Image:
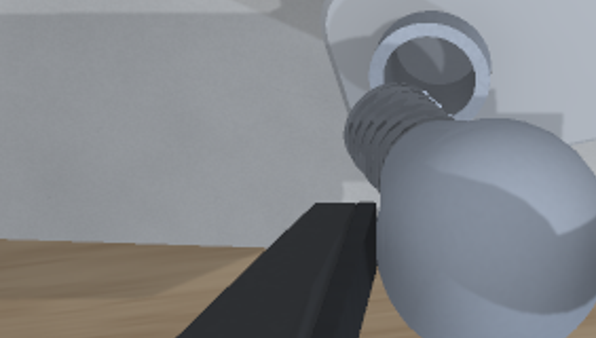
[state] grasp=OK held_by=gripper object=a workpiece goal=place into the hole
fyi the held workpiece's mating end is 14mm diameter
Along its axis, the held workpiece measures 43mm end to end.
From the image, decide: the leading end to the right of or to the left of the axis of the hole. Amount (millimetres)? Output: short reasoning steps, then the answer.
Leading end at [388, 125], hole at [429, 79]
Gap along the axis ≈ 14.9 mm
Pushed straight in, it lands at [402, 81]
Its miss has a component of 25.2 px to the left
Scale that way ≈ 6.35 px/mm
Offset = 25.2 / 6.35 = 4.0 mm
=> Left, 4.0 mm

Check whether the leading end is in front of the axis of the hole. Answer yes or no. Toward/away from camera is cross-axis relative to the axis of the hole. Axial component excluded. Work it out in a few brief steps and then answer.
Leading end at [388, 125], hole at [429, 79]
Gap along the axis ≈ 14.9 mm
Pushed straight in, it lands at [402, 81]
Its miss has a component of 9.1 px away from the viewer
Scale that way ≈ 5.73 px/mm
Offset = 9.1 / 5.73 = 1.6 mm
=> No

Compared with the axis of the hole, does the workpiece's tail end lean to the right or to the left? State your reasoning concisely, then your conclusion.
Leading end at [388, 125]
30 mm back along its center line: [494, 235]
If it were straight, that would be at [346, 256]
The difference has a component of 137.8 px to the right
At about 9.16 px/mm, that's 137.8 / 9.16 = 15.0 mm
Its tail end leans asin(15.0 / 30) = 30° that way, so its leading end points to the left
=> Right
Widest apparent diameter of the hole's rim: 93 px
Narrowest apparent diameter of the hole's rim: 84 px
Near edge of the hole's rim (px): [441, 38]
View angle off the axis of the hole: 25°
